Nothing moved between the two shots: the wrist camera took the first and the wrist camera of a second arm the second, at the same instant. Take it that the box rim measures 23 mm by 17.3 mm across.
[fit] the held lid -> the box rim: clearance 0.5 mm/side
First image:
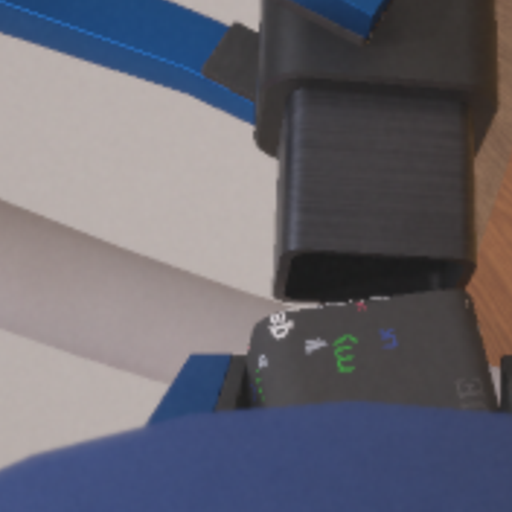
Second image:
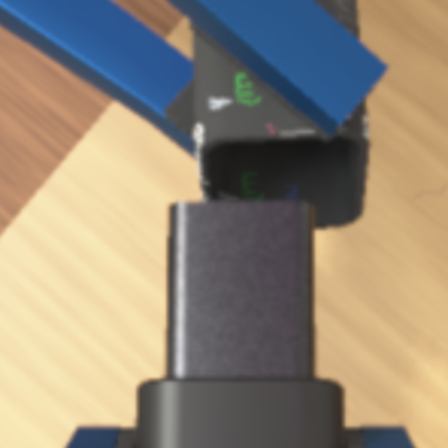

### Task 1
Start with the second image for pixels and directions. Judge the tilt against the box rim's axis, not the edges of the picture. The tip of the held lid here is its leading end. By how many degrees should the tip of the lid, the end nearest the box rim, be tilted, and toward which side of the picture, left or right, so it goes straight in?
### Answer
2.6° to the left
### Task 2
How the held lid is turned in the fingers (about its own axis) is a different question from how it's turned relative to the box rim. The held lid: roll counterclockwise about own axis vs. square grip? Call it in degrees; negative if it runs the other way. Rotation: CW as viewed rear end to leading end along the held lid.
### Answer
-9.6
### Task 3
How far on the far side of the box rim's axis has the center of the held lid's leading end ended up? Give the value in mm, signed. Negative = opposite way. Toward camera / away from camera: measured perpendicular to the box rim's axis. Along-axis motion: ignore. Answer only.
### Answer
-1.2
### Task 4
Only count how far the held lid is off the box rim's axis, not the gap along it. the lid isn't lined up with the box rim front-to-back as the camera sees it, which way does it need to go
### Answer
back, away from the camera
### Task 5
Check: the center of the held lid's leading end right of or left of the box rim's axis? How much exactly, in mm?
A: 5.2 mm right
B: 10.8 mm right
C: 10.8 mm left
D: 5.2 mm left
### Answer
A
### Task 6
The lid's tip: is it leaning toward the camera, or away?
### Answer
toward
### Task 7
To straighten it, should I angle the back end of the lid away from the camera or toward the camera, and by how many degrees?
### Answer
Toward the camera, 11.9 degrees
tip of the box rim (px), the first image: (372, 281)
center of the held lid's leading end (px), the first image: (355, 332)
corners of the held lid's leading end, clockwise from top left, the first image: (254, 313), (478, 283), (442, 349), (241, 378)
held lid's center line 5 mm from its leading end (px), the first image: (364, 370)
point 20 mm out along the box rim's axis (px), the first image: (370, 446)
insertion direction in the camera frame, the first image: [-0.01, -0.90, 0.44]
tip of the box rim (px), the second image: (241, 224)
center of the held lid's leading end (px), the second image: (283, 186)
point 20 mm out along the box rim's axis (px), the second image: (241, 73)
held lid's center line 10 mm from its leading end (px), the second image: (279, 116)
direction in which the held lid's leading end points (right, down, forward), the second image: [0.04, 0.89, -0.46]
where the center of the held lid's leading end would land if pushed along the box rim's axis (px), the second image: (283, 222)
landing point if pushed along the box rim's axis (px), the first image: (356, 296)
